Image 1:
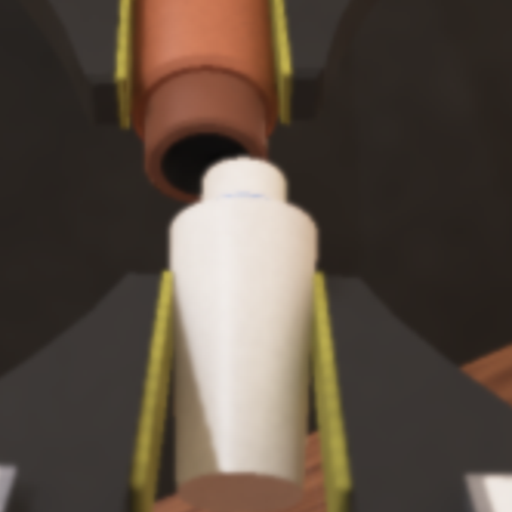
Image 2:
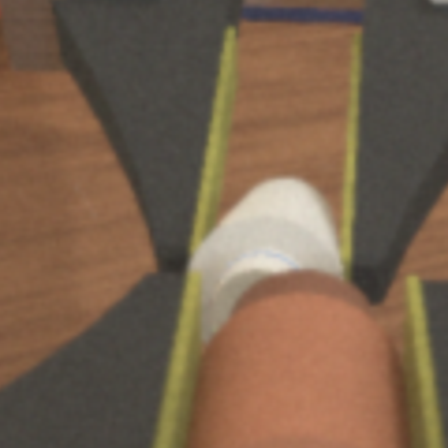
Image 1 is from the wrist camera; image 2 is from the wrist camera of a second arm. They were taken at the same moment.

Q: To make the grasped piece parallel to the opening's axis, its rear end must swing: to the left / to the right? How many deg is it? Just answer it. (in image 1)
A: right, 3°

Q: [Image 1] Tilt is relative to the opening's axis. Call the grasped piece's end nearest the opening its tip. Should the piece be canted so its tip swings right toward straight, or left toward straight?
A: Left

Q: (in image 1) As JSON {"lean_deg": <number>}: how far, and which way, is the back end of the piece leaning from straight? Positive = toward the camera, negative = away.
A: {"lean_deg": -11}

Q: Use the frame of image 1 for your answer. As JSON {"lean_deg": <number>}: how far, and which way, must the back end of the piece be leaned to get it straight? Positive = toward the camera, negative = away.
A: {"lean_deg": 11}

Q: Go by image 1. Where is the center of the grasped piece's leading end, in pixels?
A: [244, 180]

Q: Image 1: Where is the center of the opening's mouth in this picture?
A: [206, 165]

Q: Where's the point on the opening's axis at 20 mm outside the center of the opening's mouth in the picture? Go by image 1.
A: [211, 351]

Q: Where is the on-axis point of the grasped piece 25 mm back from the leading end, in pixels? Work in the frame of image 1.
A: [240, 462]

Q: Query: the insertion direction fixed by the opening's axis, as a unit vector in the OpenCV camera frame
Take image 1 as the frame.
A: [-0.04, -0.65, 0.76]

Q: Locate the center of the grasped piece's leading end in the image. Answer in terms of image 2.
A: [257, 314]

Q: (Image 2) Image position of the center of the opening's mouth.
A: [302, 335]

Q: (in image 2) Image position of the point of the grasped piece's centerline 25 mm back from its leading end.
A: [283, 234]

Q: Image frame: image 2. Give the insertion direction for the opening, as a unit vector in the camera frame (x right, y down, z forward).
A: [-0.01, 0.31, -0.95]

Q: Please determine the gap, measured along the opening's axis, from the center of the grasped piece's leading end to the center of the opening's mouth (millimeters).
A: 2.4 mm

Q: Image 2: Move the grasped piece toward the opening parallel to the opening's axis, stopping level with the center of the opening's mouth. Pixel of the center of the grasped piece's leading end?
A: [256, 330]

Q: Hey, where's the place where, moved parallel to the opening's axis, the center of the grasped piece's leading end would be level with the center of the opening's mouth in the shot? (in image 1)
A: [243, 161]

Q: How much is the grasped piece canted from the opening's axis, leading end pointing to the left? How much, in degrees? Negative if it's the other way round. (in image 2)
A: 3

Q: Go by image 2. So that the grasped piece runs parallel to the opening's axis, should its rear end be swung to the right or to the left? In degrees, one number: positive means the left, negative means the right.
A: 3
